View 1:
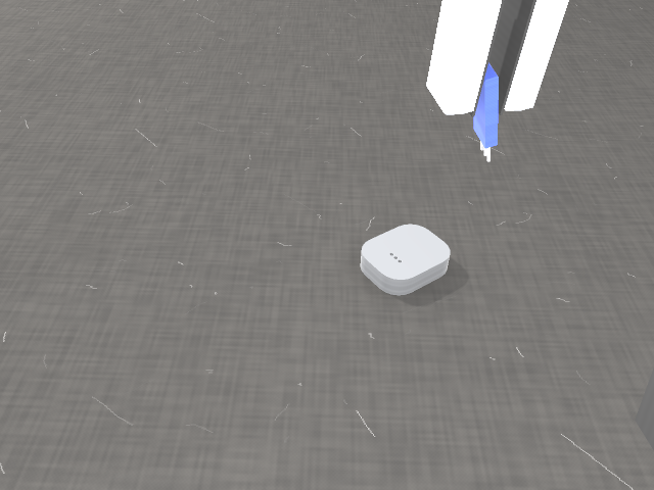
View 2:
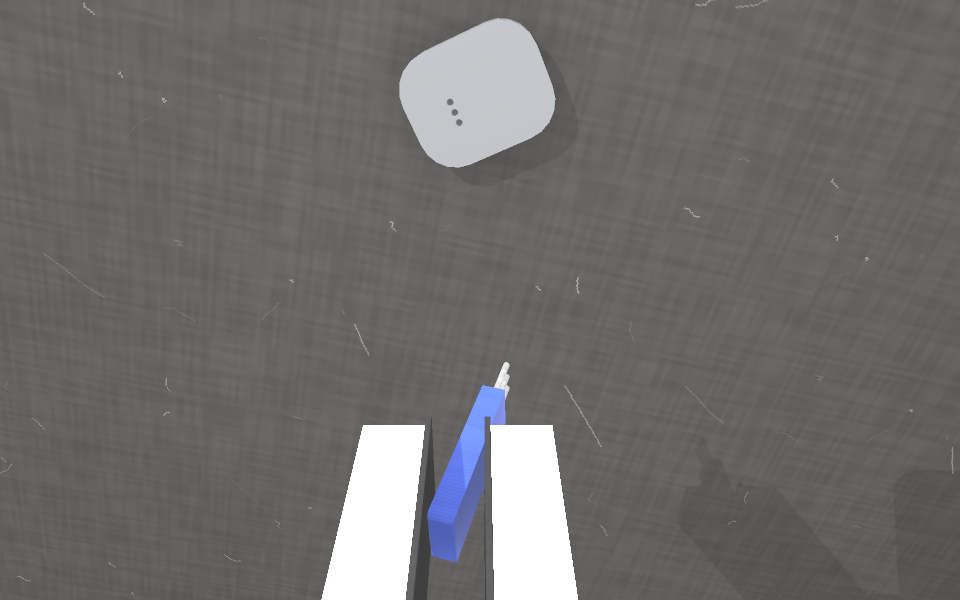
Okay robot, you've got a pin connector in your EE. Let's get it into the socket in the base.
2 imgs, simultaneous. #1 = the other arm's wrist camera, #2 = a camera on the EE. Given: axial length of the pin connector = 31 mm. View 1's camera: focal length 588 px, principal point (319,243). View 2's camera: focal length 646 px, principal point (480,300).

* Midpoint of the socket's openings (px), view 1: (395,257)
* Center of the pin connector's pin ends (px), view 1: (485,154)
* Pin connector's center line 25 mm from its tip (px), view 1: (485,88)
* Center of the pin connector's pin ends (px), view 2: (506,376)
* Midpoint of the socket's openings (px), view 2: (454,112)
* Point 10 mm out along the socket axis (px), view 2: (451,120)
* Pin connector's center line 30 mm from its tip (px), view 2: (444,532)
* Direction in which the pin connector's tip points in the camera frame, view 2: [0.29, -0.57, 0.77]
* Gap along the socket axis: 65.2 mm
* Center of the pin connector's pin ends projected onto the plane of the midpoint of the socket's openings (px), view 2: (504,236)
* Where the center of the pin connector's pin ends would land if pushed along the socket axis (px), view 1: (451,308)
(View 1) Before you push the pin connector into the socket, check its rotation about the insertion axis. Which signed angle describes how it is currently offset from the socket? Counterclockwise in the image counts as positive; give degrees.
-24°
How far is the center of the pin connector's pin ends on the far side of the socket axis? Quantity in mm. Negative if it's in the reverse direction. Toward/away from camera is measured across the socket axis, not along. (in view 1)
-22.7
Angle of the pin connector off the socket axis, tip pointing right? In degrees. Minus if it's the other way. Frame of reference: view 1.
10
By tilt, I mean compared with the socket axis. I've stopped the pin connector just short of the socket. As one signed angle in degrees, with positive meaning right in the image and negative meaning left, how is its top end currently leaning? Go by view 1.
-10°
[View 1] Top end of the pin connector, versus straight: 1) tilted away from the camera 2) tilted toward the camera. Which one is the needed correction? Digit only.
1
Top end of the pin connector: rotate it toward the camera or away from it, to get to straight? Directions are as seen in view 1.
Away
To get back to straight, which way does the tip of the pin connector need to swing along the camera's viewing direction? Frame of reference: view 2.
Away from the camera
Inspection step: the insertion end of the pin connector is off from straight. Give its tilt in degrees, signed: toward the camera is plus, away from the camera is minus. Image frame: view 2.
12°
